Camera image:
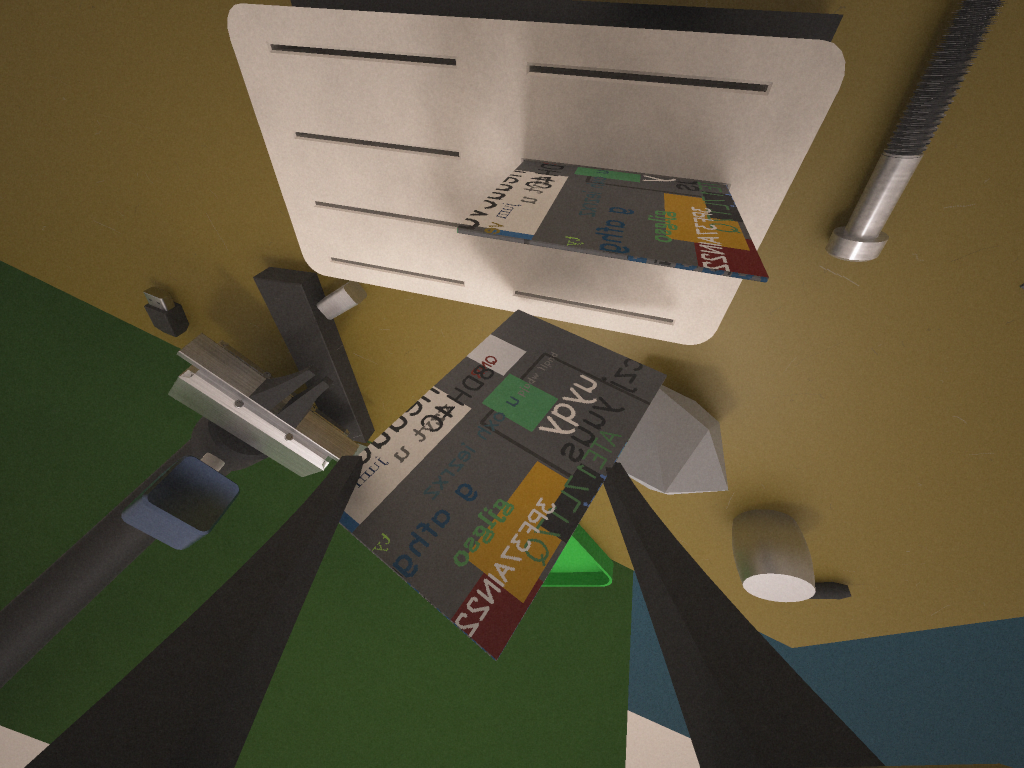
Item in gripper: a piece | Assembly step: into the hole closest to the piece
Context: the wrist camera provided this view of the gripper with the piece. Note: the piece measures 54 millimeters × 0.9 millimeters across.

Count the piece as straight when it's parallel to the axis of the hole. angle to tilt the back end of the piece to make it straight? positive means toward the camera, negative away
+7°
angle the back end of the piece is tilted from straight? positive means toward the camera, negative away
-7°
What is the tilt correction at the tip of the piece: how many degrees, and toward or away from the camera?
7° away from the camera
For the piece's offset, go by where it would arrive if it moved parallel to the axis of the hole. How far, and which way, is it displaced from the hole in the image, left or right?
1.0 mm right
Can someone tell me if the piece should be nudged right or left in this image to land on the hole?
It should be nudged left.
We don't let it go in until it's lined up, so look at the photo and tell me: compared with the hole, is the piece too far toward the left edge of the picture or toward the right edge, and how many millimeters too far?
Toward the right edge, 1.0 mm
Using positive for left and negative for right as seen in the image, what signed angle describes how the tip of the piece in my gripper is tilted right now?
-20°
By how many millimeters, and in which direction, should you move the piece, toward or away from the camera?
4.5 mm toward the camera
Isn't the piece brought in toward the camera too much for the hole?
No
